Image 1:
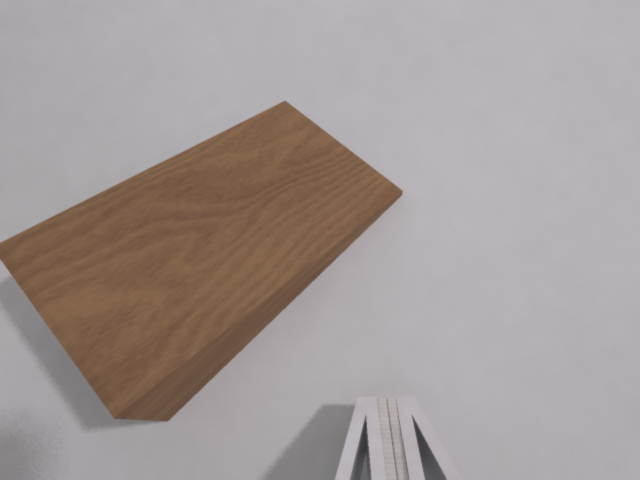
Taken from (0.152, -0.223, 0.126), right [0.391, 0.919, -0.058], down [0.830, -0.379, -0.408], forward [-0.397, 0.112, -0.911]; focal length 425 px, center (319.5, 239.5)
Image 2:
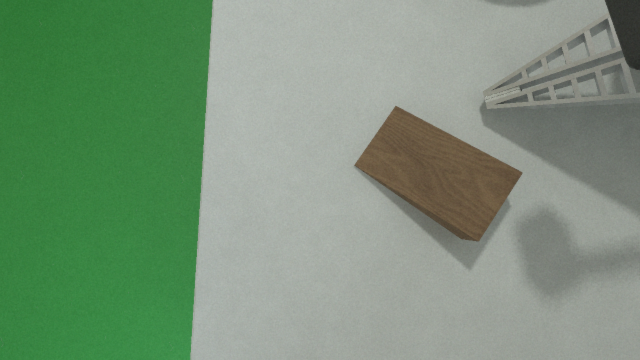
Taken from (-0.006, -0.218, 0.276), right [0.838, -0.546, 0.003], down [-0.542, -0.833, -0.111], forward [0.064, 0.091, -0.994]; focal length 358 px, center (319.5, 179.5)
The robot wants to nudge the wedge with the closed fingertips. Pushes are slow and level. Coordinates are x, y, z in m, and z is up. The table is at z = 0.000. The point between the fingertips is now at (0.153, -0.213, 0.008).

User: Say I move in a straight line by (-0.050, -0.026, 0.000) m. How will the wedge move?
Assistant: It slides along with almost no turn.
